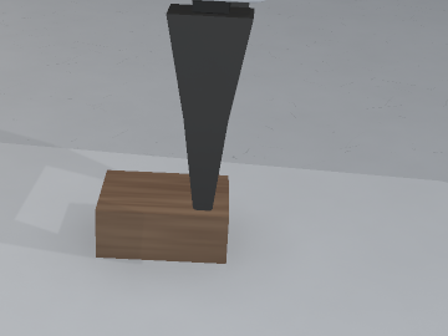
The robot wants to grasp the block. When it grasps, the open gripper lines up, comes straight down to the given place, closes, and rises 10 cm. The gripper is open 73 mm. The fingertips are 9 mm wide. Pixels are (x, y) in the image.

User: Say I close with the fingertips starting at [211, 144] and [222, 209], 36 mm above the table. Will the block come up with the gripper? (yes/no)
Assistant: no
